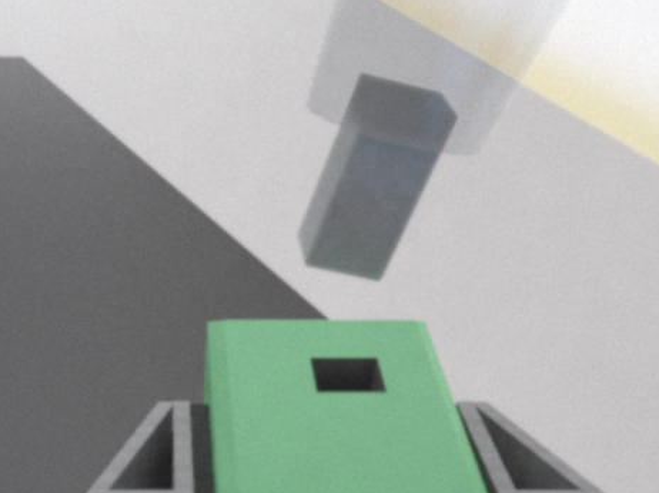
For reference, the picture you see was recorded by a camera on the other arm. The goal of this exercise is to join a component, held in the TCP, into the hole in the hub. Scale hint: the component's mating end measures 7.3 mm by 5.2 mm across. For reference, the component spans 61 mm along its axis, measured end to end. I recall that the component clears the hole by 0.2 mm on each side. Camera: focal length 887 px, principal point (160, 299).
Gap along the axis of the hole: 20.0 mm
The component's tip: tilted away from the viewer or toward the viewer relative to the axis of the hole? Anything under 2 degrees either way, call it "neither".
Toward
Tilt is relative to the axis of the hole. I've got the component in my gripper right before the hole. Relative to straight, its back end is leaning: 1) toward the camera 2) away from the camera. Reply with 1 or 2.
2
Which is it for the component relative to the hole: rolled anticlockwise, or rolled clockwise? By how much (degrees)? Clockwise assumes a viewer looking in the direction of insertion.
0 degrees
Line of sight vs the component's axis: 63 degrees
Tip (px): (337, 259)
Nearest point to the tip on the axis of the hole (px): (375, 225)
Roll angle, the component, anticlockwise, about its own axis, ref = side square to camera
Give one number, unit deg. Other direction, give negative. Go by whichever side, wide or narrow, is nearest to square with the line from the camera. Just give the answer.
+21
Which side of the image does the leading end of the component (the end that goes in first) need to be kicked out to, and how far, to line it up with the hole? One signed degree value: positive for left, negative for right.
-12°
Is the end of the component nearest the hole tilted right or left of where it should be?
left
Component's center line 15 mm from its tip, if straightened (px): (360, 111)
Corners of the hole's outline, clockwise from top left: (309, 357), (377, 357), (387, 392), (316, 392)
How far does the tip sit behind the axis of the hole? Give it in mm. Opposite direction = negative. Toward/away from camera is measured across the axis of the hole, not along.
-6.5
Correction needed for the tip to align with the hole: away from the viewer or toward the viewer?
Away
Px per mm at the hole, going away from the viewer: 6.1
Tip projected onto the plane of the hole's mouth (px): (313, 410)
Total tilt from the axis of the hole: 15 degrees
